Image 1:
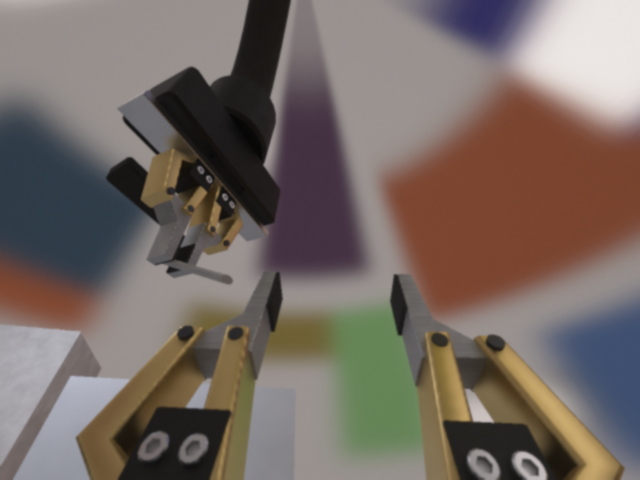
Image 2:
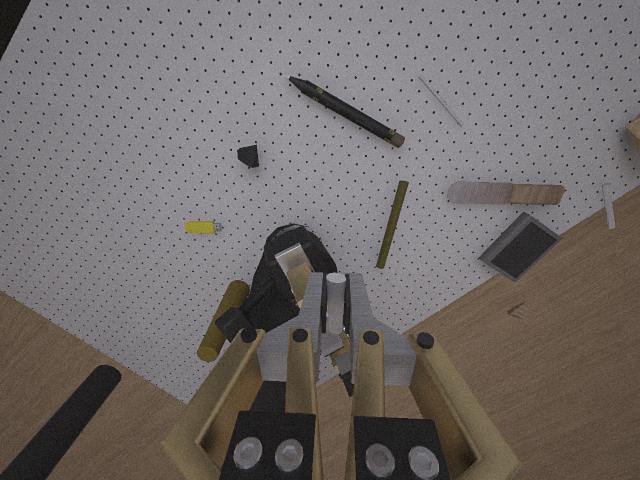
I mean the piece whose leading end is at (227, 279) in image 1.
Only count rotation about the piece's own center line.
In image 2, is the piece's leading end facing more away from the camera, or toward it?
Away
